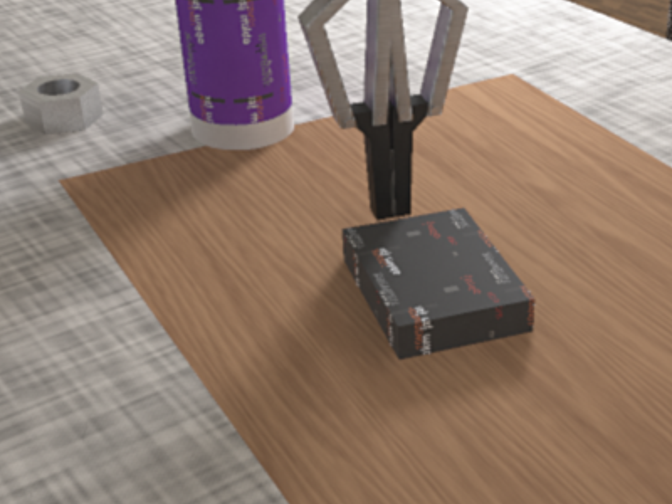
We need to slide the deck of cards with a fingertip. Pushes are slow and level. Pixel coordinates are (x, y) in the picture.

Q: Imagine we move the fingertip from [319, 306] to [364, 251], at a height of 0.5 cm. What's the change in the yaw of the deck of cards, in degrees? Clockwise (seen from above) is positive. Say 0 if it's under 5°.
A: 20
